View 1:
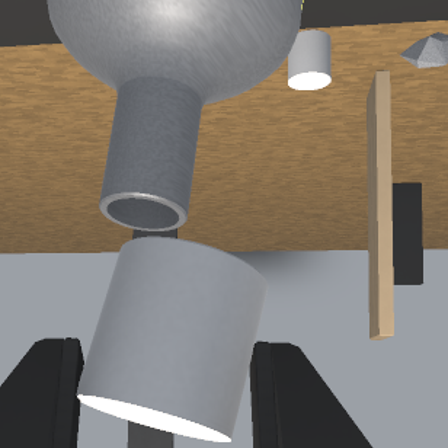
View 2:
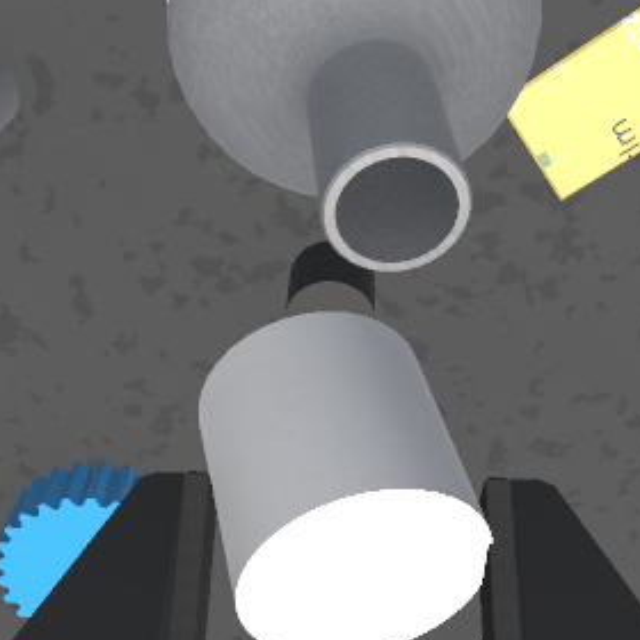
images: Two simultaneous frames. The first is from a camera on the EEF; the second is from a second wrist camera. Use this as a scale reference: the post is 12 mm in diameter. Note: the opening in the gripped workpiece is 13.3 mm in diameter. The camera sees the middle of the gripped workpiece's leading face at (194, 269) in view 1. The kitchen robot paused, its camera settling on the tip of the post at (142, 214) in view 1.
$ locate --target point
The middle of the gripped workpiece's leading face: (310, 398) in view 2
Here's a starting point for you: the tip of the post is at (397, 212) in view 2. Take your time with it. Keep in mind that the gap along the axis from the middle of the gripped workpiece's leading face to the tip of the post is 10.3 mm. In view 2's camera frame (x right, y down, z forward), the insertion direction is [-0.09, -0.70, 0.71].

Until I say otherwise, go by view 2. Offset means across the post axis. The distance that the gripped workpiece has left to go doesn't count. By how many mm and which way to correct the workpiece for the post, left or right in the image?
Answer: 9 mm right

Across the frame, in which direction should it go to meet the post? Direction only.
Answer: right

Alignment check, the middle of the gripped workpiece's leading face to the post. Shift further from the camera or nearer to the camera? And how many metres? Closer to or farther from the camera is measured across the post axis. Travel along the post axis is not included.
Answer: Nearer, 0.009 m

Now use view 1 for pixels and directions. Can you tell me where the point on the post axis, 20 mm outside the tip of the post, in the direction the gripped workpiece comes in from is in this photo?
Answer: (121, 358)

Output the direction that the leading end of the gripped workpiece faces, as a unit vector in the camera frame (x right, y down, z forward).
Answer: [0.27, -0.93, 0.26]

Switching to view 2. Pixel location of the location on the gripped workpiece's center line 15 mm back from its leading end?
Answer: (356, 545)

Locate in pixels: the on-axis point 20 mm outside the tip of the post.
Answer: (436, 383)

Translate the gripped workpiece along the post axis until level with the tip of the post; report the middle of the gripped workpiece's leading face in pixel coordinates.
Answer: (301, 315)

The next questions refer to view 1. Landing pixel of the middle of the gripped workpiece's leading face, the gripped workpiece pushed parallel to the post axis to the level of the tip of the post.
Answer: (204, 188)

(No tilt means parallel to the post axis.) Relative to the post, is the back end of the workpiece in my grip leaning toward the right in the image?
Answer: No

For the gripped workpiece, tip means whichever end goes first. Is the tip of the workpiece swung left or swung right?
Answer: It's swung right.

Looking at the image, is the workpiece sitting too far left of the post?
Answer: No
